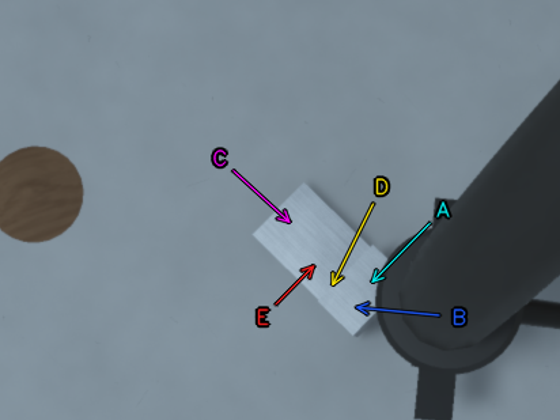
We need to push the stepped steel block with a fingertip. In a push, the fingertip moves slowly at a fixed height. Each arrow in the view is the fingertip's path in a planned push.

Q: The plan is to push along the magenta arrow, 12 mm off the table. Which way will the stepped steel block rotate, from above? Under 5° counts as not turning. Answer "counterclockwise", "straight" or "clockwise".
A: straight
